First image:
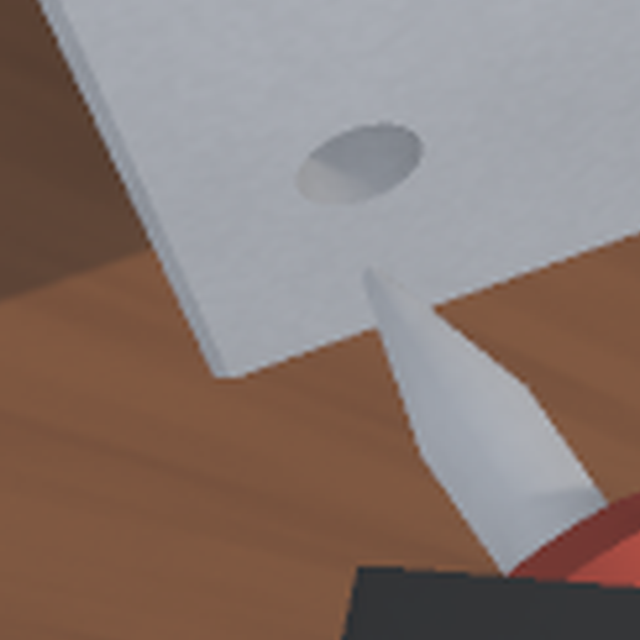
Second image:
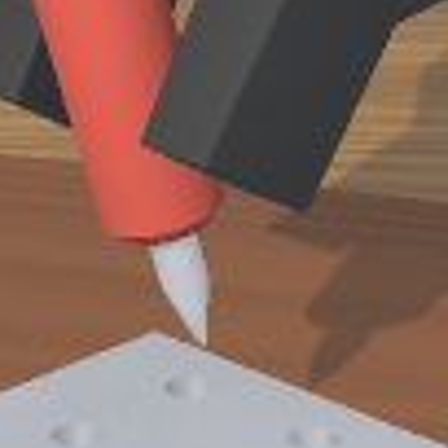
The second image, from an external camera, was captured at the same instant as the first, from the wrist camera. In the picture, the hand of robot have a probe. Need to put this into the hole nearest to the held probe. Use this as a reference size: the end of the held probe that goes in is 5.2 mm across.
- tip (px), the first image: (368, 270)
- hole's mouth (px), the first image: (360, 165)
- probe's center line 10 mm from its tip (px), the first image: (504, 465)
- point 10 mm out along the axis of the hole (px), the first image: (445, 362)
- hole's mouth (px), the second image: (190, 388)
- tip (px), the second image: (203, 343)
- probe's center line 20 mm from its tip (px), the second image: (155, 182)
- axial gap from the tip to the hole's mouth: 5.1 mm
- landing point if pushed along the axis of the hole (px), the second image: (203, 385)
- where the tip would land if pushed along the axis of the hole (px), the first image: (325, 170)

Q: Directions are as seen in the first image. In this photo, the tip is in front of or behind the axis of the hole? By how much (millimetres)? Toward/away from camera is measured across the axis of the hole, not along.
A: in front, 0.6 mm

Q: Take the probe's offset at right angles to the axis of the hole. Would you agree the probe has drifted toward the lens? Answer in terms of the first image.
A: Yes

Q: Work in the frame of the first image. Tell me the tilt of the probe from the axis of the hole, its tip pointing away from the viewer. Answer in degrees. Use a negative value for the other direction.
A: -10

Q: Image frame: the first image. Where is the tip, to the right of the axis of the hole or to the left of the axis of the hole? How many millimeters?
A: left, 1.4 mm

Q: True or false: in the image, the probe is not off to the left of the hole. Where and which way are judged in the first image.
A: False

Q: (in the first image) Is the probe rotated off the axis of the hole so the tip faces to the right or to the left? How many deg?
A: left, 11 degrees

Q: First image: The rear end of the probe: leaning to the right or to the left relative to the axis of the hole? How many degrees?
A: right, 11 degrees

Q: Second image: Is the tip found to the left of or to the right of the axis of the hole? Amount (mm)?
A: right, 1.4 mm

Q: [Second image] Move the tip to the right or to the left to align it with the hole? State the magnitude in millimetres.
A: left, 1.4 mm
